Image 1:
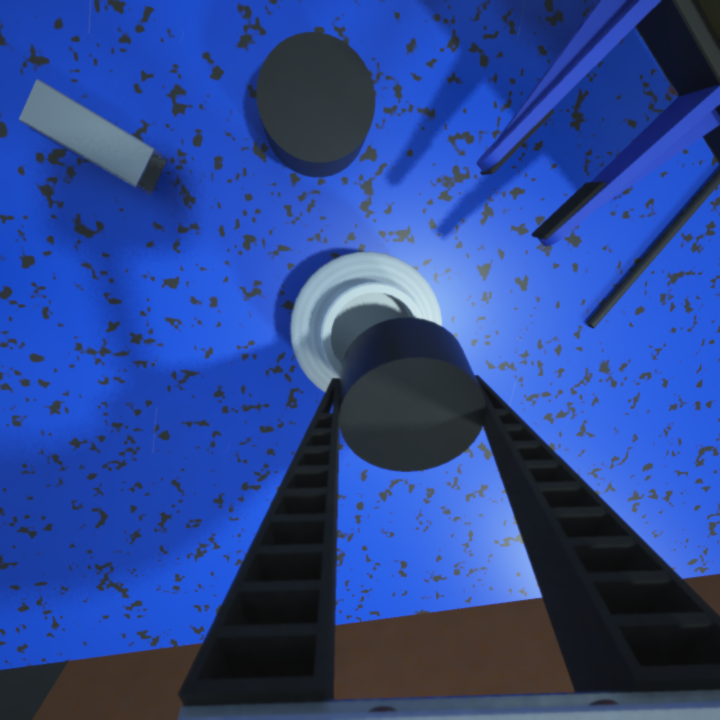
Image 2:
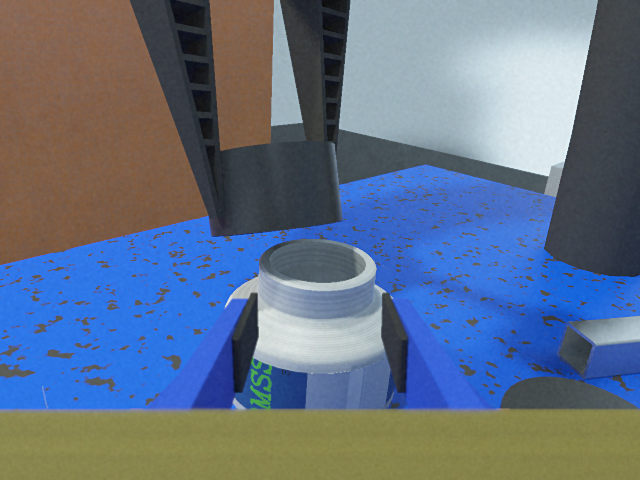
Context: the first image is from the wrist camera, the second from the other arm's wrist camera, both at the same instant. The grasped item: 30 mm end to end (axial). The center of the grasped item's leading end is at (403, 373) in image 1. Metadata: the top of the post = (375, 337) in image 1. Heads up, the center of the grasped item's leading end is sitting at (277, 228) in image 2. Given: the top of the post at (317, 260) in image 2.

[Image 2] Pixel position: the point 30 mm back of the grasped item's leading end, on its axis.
(268, 153)
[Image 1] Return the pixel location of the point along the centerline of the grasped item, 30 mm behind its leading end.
(412, 419)
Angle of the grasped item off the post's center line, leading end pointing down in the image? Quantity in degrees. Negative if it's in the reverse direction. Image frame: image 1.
-20.5
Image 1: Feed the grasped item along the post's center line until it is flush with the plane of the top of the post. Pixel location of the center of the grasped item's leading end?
(397, 367)
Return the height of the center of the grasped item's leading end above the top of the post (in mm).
11.8 mm
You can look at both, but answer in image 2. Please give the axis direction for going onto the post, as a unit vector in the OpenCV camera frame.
[-0.06, 0.92, 0.38]
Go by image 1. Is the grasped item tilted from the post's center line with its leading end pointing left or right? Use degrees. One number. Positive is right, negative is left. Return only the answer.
+5.2
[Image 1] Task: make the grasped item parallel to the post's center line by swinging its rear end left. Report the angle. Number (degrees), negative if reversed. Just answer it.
-5.2
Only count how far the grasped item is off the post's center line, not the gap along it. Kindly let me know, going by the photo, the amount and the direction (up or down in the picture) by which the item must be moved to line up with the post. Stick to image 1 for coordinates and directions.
Up, 13.8 mm
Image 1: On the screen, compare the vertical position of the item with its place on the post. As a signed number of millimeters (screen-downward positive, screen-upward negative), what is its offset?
+13.8 mm
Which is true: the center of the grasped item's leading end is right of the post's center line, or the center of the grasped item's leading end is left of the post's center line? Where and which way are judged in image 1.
right
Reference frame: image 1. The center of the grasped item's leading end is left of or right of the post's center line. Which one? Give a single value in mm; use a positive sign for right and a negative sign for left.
+10.2
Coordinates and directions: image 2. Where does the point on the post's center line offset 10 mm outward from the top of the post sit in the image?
(319, 237)
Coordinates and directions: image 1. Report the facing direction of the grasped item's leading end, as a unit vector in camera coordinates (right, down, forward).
[-0.02, -0.53, 0.85]
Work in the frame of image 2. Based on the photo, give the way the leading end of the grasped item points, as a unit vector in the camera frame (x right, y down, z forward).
[0.12, 0.99, 0.07]
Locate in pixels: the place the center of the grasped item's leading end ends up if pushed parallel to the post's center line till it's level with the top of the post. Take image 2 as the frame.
(277, 255)
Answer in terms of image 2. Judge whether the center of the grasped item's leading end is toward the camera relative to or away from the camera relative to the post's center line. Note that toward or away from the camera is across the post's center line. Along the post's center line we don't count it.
away
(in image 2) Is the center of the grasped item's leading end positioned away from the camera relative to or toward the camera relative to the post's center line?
away
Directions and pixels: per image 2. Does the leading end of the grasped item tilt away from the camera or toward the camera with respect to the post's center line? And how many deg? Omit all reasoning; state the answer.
toward, 19.0°
